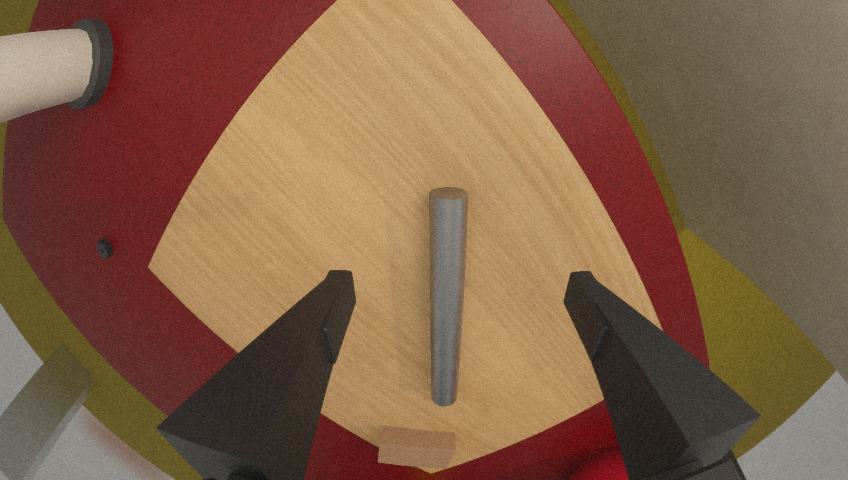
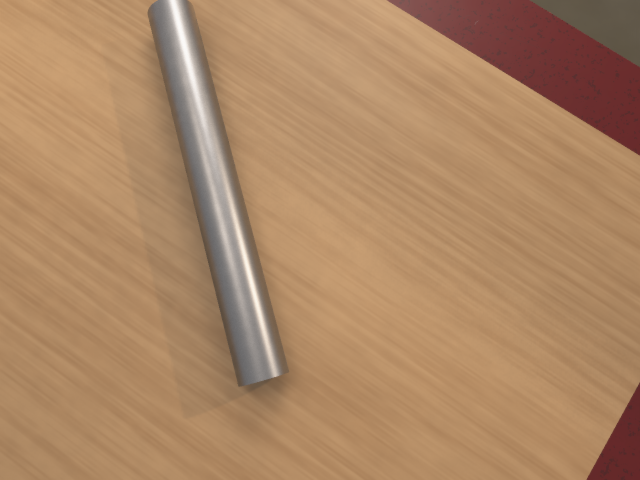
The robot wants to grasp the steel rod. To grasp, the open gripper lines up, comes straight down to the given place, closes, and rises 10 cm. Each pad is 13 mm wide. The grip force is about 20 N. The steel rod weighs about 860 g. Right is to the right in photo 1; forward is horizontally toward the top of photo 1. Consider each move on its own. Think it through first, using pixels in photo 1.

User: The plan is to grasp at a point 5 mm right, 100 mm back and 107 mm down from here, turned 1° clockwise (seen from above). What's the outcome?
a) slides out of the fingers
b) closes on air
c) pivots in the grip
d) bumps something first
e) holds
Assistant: Open fingertips: (402, 314) and (505, 316)
Their height above the table: 9 mm
Way in: clear.
The fingers overlap it by 17 mm from their tips.
Width at the pads: 25 mm
Once gripped, the pads press on it head-on.
Weight: about 860 g
Center of mass: (446, 317), 1 mm horizontally from the middle of where it's gripped
The pads can hold that.
Answer: e

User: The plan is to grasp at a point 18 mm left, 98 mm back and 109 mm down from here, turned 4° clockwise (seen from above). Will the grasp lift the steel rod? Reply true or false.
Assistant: Open fingertips: (373, 307) and (476, 314)
Their height above the table: 8 mm
Way in: clear.
The fingers overlap it by 18 mm from their tips.
Width at the pads: 26 mm
Once gripped, the pads press on it head-on.
Weight: about 860 g
Center of mass: (446, 317), 1 mm horizontally from the middle of where it's gripped
The pads can hold that.
Answer: true

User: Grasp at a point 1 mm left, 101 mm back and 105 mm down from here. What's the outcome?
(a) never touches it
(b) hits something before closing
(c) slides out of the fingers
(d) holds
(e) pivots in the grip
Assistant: Open fingertips: (393, 316) and (497, 317)
Their height above the table: 11 mm
Way in: clear.
The fingers overlap it by 15 mm from their tips.
Width at the pads: 25 mm
Once gripped, the pads press on it head-on.
Weight: about 860 g
Center of mass: (446, 317), 2 mm horizontally from the middle of where it's gripped
The pads can hold that.
Answer: d
